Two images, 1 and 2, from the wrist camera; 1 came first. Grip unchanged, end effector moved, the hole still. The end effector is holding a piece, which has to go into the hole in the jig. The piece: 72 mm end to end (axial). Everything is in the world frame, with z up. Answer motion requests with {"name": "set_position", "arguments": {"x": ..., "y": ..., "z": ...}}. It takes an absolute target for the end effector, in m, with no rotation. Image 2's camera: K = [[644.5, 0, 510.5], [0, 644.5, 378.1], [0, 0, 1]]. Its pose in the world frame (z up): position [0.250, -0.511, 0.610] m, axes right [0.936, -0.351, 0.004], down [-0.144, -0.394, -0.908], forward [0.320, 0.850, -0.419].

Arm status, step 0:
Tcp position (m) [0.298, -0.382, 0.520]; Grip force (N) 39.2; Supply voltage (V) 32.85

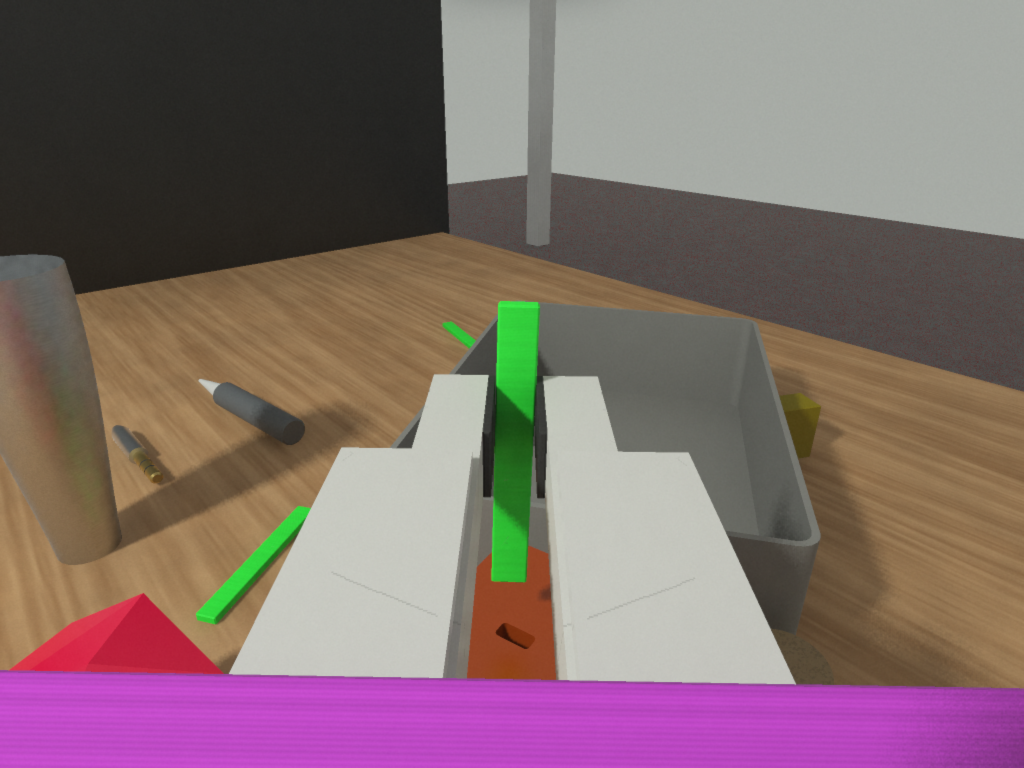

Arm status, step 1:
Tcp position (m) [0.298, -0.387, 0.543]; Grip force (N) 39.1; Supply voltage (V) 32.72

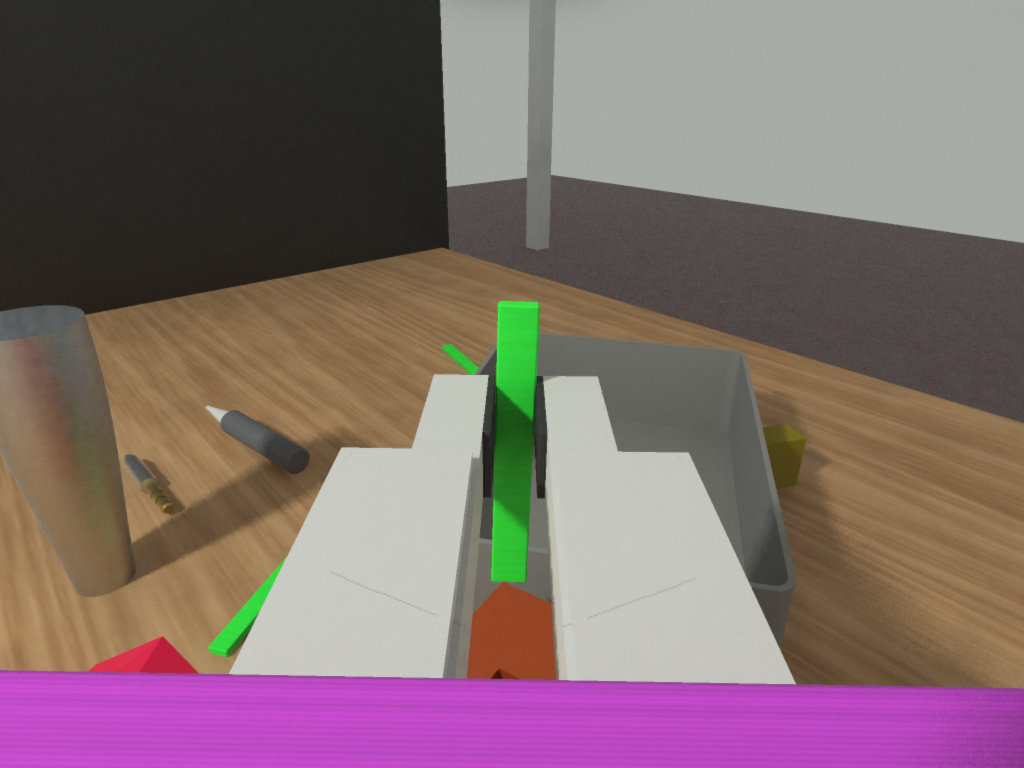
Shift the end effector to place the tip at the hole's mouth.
{"name": "set_position", "arguments": {"x": 0.298, "y": -0.387, "z": 0.506}}
